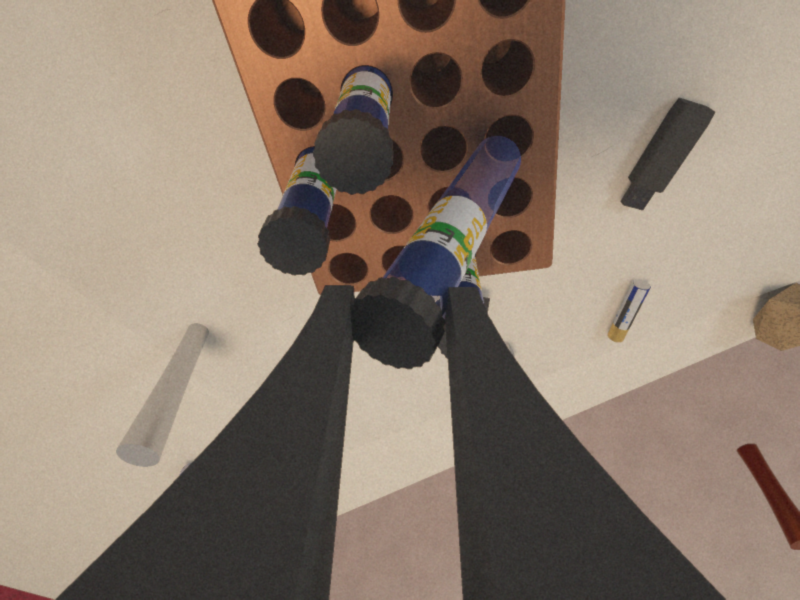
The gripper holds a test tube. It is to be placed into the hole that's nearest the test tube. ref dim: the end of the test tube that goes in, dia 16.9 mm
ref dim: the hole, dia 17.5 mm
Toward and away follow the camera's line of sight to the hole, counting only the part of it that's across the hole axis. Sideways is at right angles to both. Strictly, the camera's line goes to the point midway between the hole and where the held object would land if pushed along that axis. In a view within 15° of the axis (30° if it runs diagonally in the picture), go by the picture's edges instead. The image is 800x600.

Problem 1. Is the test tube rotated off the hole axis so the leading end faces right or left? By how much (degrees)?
19.3 deg right
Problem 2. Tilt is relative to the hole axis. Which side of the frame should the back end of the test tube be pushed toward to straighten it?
Right
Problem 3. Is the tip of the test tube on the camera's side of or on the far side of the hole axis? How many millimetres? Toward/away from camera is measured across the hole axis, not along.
0.7 mm to the far side
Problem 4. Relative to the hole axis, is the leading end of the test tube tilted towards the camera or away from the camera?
Away
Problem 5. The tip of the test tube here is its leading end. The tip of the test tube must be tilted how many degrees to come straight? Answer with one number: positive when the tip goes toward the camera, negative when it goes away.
+10.4°
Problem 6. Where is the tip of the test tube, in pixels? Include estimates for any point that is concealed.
(498, 158)
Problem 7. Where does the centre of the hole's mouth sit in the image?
(508, 139)
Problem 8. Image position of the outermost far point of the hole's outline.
(516, 159)
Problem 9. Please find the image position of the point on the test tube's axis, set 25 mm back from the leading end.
(480, 187)
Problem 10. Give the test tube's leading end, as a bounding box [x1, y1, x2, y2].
[477, 137, 519, 177]
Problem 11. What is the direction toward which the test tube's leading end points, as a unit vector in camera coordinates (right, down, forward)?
[0.38, -0.60, 0.70]
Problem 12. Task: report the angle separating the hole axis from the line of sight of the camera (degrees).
24.1
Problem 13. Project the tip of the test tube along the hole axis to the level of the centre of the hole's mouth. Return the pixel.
(494, 148)
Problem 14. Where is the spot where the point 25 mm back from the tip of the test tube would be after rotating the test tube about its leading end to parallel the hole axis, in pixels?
(509, 190)
